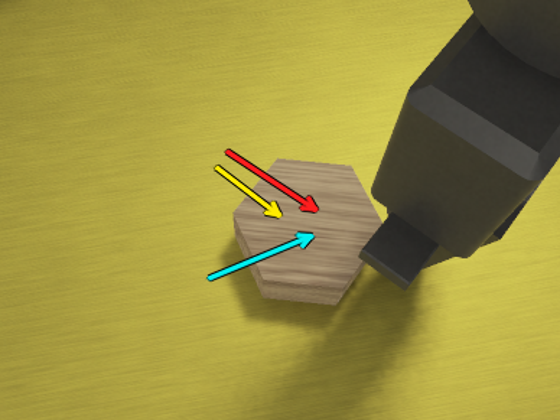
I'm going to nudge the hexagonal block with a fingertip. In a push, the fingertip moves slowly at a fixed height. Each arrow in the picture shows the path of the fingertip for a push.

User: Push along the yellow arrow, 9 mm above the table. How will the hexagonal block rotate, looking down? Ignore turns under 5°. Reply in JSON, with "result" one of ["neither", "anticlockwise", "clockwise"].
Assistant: {"result": "neither"}
